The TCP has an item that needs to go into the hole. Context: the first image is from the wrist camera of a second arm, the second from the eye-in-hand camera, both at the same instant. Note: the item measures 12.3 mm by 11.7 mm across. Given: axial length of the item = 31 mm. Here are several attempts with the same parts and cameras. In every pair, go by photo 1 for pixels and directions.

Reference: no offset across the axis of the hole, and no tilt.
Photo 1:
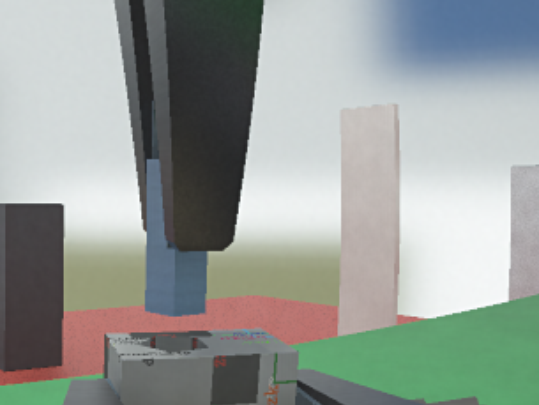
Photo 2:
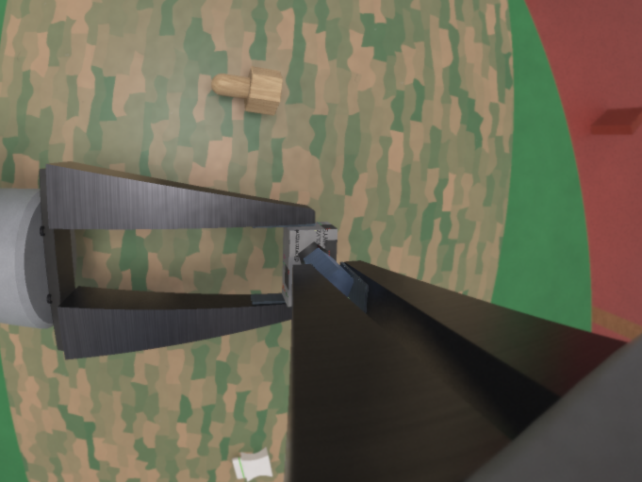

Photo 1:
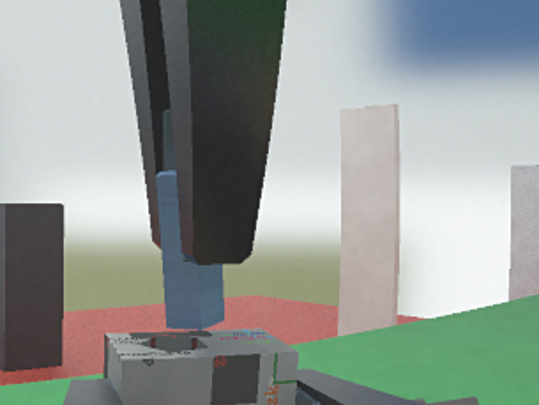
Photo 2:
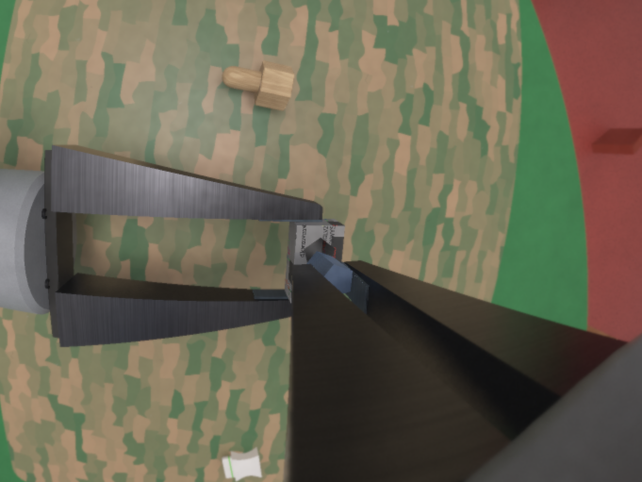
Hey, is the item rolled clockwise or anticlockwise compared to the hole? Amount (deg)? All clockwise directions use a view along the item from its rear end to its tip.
anticlockwise, 17°
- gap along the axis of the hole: 4.6 mm

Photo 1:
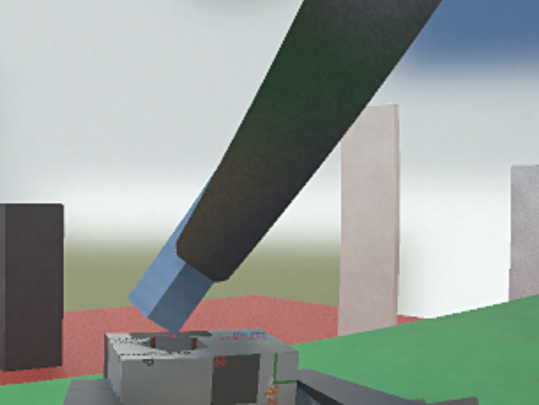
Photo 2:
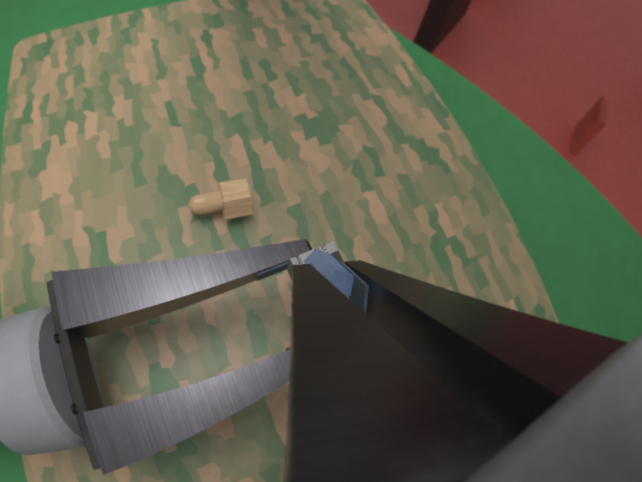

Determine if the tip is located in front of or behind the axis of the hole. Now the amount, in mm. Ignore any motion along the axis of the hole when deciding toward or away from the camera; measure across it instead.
in front, 3.0 mm

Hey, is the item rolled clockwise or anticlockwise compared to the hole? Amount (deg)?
clockwise, 9°
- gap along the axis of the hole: 6.3 mm
